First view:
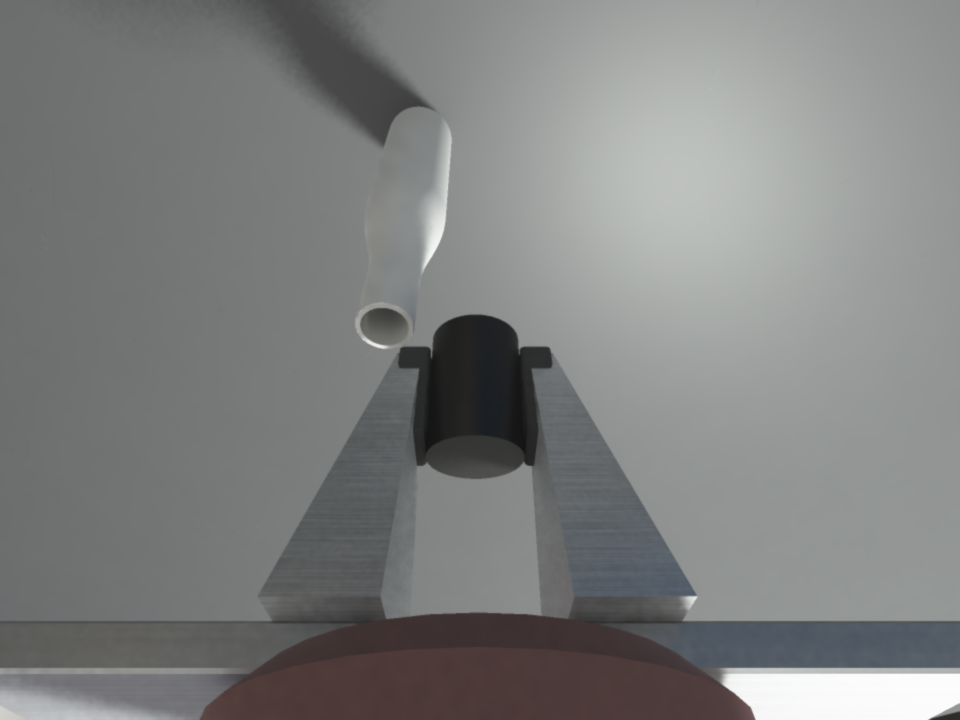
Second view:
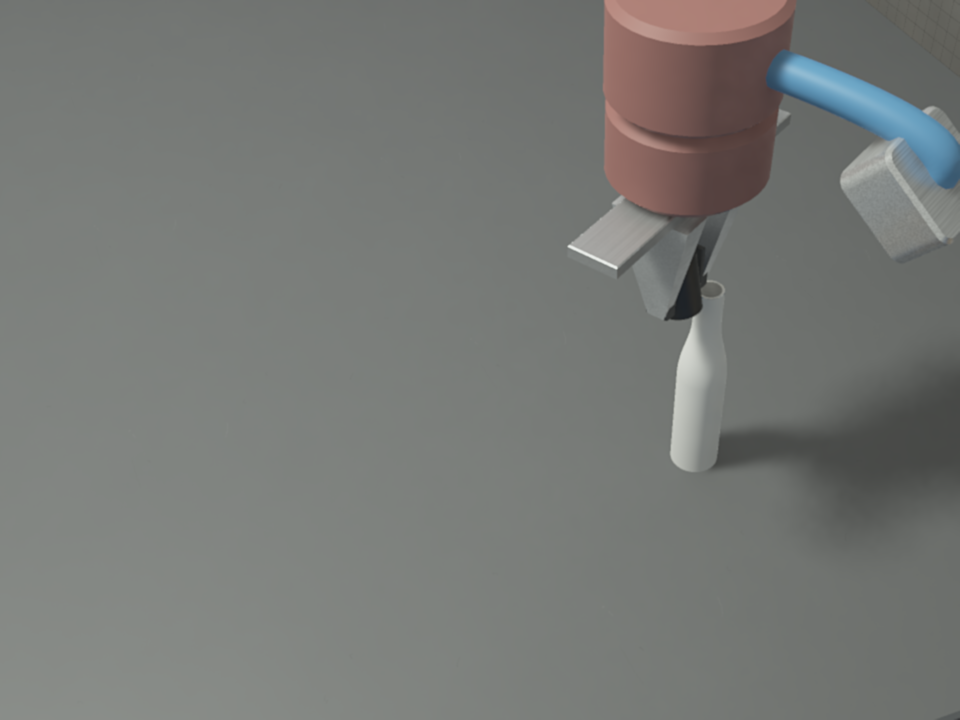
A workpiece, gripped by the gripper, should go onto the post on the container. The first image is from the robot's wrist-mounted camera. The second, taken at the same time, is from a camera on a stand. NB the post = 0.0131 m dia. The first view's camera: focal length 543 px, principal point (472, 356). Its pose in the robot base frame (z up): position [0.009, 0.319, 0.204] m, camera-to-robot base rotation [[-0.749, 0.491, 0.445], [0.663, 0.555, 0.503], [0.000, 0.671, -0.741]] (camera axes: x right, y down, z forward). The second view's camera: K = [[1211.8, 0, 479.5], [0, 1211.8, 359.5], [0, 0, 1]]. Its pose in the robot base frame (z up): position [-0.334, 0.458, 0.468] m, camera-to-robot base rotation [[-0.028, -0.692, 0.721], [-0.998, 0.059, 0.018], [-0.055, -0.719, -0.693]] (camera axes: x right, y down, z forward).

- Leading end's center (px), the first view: (475, 341)
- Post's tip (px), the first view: (384, 327)
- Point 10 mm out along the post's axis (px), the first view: (378, 357)
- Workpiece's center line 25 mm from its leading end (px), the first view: (475, 442)
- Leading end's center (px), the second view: (681, 308)
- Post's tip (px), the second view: (710, 289)
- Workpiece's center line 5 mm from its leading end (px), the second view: (679, 298)
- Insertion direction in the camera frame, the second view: [0.06, 0.72, 0.69]
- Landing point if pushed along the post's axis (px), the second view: (680, 311)
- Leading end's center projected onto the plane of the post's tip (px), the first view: (475, 335)

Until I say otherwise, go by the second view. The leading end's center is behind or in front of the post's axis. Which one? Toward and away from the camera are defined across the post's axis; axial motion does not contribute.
In front

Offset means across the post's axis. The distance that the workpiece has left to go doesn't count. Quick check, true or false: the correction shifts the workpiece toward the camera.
False

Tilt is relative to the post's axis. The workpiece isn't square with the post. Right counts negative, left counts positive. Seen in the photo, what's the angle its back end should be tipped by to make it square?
-10.0°

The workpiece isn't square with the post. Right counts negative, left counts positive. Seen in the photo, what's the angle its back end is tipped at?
10.0°

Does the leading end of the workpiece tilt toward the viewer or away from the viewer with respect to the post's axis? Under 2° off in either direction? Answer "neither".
Toward
